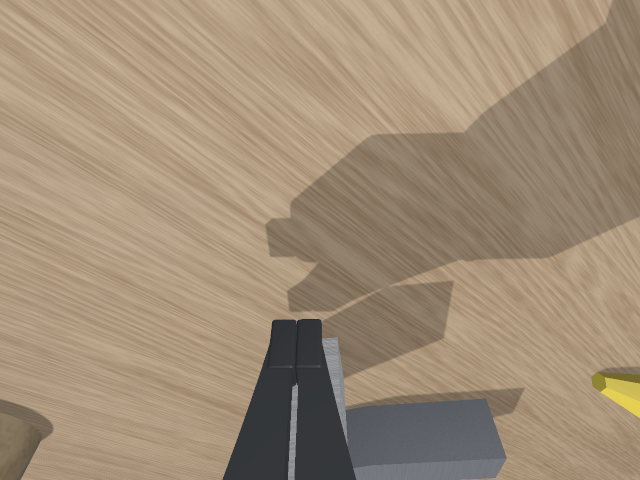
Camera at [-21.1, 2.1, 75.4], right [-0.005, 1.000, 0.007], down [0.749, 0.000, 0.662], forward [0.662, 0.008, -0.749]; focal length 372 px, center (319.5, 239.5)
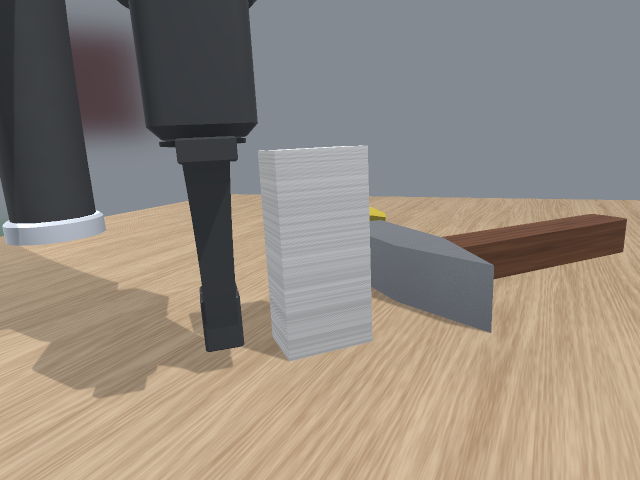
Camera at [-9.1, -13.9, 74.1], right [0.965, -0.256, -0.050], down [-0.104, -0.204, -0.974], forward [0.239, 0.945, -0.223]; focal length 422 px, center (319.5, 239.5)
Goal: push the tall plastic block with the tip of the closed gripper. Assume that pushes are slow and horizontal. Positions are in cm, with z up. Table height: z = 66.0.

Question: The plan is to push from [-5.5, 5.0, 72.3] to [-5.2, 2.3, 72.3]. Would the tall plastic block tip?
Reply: Yes.
